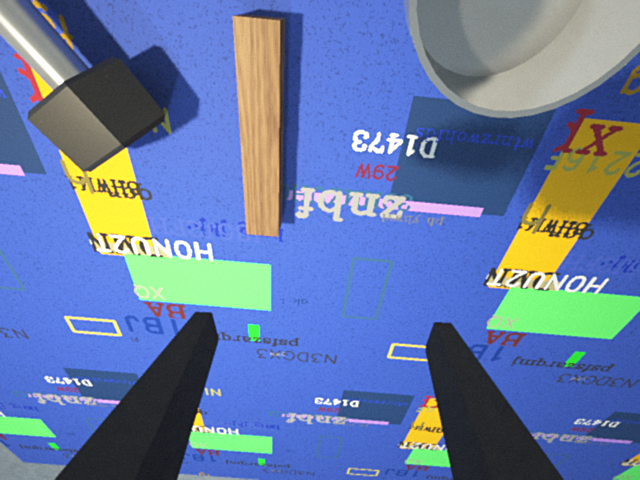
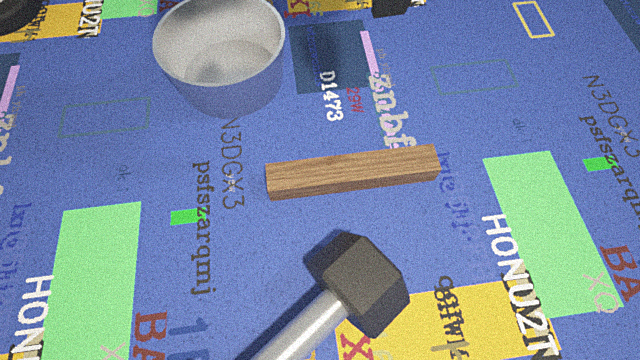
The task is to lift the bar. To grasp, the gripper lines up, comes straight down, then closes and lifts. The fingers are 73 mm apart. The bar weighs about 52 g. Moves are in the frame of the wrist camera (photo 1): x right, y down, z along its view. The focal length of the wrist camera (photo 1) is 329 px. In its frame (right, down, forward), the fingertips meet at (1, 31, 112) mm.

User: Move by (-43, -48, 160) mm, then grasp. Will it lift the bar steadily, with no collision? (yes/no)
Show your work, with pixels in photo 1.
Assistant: Open fingertips: (225, 217) and (313, 221)
Their height above the table: 12 mm
Way in: clear.
The fingers overlap it by 10 mm from their tips.
Width at the pads: 25 mm
Once gripped, the pads press on it head-on.
Weight: about 52 g
Center of mass: (262, 142), 65 mm horizontally from the middle of where it's gripped
The pads can hold that.
Answer: yes

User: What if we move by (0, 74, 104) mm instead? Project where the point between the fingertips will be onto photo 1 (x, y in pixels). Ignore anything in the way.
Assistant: (321, 399)

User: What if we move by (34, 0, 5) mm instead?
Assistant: (416, 326)

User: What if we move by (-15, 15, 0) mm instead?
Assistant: (276, 375)

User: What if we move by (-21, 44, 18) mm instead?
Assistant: (269, 429)

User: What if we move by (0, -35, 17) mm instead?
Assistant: (321, 227)

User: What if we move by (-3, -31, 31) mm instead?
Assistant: (313, 239)

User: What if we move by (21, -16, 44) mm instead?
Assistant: (365, 270)

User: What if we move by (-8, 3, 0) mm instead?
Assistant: (298, 337)
